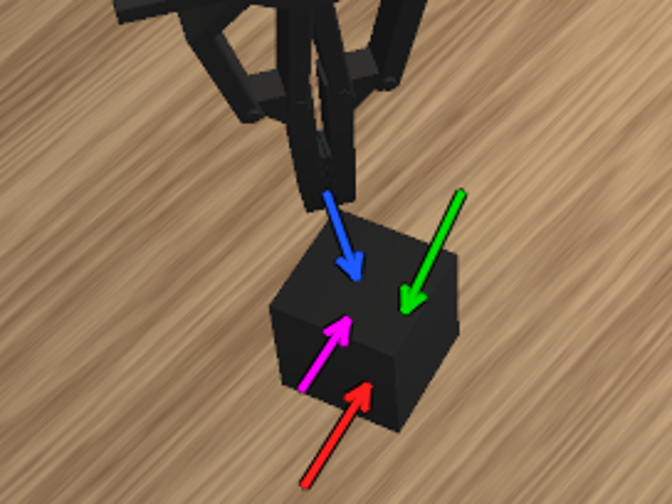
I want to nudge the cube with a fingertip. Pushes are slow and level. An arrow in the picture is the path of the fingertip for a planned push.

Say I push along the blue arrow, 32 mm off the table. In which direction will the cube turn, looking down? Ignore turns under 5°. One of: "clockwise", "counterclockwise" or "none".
none
